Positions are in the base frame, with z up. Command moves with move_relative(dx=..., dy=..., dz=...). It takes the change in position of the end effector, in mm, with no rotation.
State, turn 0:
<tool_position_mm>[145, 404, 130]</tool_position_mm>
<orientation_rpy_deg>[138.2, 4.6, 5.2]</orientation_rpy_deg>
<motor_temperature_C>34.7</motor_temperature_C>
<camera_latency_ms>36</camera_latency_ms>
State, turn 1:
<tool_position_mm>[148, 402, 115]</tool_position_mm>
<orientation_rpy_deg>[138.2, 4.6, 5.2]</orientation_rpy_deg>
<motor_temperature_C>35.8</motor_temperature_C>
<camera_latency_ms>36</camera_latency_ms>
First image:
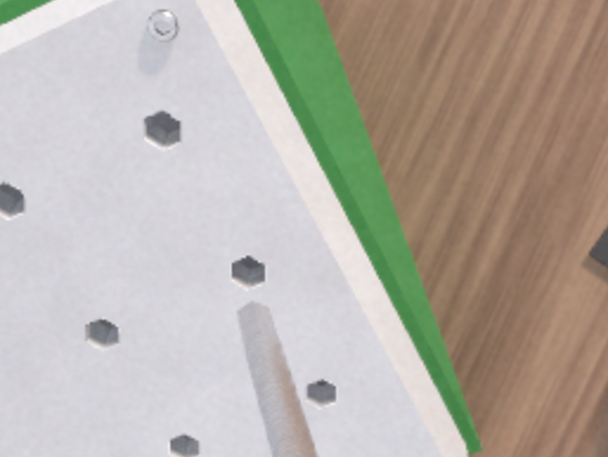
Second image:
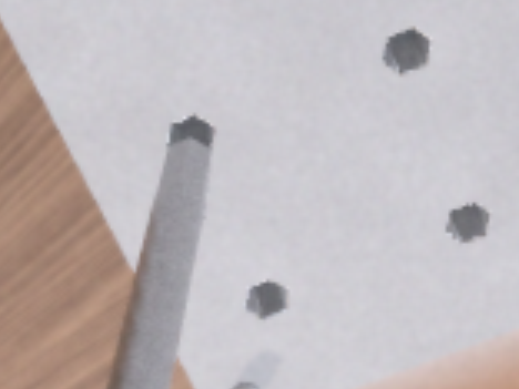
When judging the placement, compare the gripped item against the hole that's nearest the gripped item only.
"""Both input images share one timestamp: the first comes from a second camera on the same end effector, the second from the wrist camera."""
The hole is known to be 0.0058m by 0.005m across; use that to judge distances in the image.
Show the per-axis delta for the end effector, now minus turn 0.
[3, -2, -15]
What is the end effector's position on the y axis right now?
402
